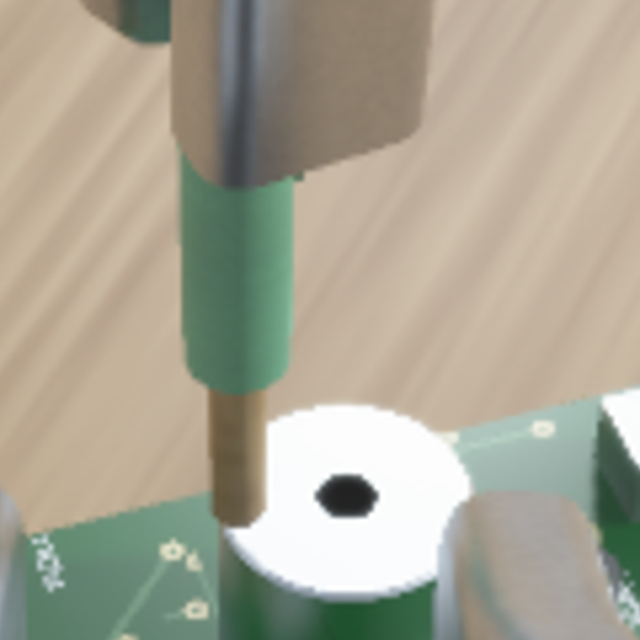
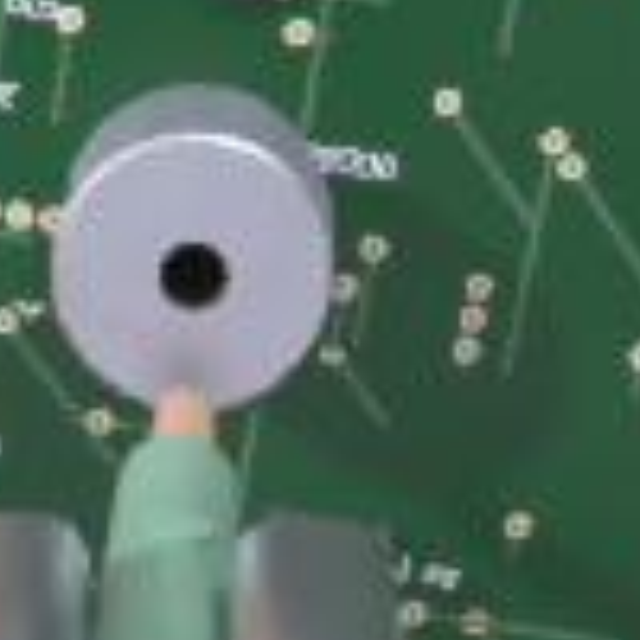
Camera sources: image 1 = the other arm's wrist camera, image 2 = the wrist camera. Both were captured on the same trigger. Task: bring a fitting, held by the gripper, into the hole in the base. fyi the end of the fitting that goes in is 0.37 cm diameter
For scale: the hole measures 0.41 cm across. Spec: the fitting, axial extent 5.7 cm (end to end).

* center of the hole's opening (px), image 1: (347, 496)
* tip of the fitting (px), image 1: (238, 510)
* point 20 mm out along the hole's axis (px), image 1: (358, 283)
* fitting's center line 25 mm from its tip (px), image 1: (236, 229)
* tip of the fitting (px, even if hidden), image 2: (184, 413)
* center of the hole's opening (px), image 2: (193, 276)
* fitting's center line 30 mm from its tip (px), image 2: (167, 587)
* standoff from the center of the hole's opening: 2.2 mm
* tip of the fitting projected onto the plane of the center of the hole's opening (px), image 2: (185, 403)
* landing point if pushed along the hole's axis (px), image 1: (238, 532)

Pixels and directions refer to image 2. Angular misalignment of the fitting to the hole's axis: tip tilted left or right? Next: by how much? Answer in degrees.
right, 1°

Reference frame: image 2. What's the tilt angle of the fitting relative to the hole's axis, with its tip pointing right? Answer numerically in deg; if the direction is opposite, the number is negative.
1

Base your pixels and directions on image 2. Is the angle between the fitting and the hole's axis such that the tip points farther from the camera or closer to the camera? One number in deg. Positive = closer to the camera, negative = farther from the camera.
0

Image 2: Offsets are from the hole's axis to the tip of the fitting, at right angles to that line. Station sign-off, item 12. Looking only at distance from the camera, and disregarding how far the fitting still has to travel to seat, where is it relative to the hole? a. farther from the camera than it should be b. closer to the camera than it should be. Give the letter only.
a
